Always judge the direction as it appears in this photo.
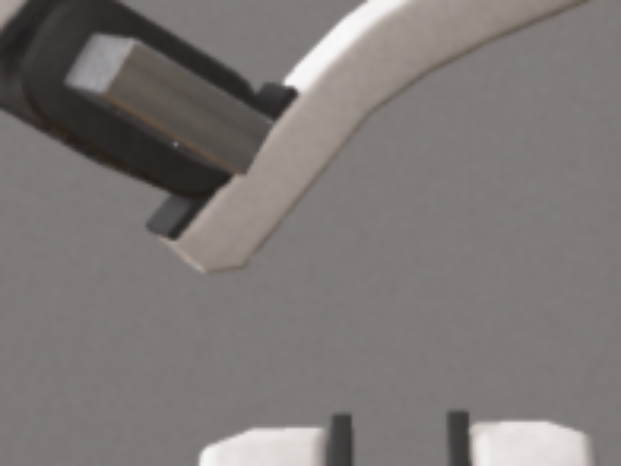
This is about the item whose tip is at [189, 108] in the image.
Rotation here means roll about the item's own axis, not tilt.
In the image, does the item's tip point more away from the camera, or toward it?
Toward

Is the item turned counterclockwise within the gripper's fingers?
Yes

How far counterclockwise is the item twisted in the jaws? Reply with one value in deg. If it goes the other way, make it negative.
11
